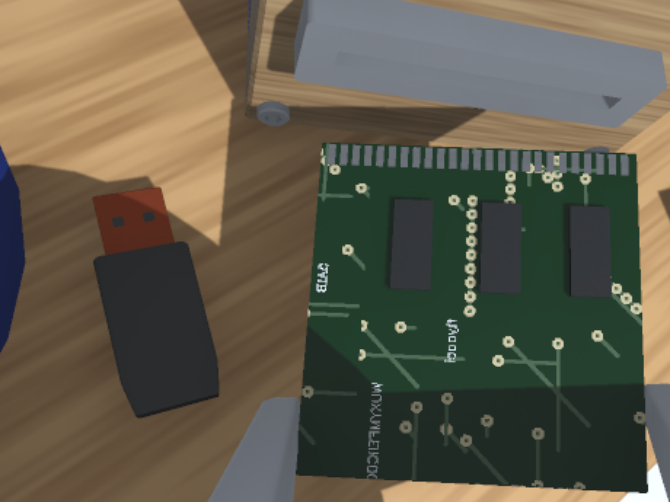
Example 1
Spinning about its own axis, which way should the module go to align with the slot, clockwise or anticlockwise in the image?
It should go clockwise.
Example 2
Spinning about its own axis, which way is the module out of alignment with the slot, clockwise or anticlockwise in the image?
It's out anticlockwise.
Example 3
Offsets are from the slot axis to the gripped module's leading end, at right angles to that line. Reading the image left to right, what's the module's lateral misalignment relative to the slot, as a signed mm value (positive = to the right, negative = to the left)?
-2.2 mm
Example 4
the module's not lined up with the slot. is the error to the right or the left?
to the left
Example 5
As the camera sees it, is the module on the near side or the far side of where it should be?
the near side
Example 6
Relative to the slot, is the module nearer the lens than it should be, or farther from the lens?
Nearer
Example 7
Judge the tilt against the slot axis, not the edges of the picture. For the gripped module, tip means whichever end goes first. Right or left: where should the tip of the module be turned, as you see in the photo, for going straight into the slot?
left
